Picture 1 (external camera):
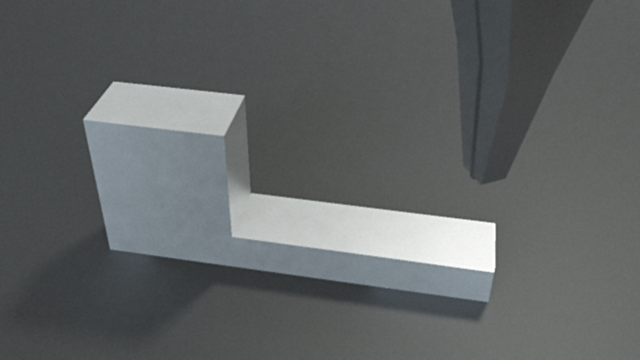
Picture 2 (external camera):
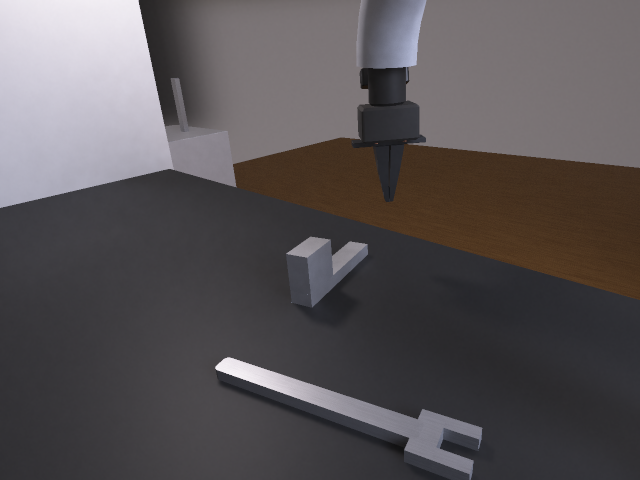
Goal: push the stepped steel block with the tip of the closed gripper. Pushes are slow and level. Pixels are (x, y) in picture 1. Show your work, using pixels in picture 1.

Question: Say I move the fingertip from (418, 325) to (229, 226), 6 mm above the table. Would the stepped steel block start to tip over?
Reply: Center of mass: (236, 198)
The push is 6 mm up, and the edge of the base is 17 mm past the center of mass.
Tipping takes table friction over about 2.8, and most tables have less.
Answer: No.
